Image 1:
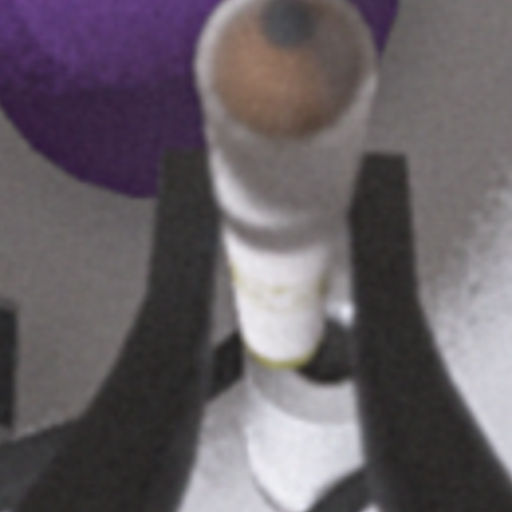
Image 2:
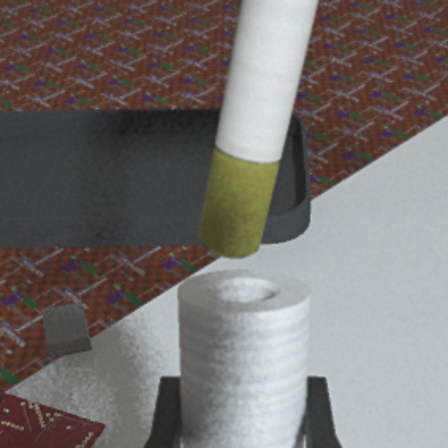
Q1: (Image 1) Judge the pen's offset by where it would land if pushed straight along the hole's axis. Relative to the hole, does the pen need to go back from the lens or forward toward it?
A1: Back from the lens, 1.5 mm.

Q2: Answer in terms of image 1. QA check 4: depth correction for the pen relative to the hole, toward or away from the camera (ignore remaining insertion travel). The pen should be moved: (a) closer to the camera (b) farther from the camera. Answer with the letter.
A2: b

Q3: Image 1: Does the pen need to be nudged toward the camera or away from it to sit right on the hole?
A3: Away from it

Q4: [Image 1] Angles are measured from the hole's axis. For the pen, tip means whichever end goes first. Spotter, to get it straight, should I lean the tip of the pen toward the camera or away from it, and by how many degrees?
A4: Toward the camera, 15°

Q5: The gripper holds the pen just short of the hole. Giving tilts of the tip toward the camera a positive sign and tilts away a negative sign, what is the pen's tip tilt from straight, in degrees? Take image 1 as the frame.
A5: -15°

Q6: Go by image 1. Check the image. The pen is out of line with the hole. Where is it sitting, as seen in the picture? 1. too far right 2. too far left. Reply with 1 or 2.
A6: 2

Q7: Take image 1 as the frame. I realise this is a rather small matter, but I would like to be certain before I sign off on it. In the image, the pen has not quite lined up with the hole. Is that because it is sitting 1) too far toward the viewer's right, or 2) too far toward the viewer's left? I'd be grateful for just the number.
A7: 2
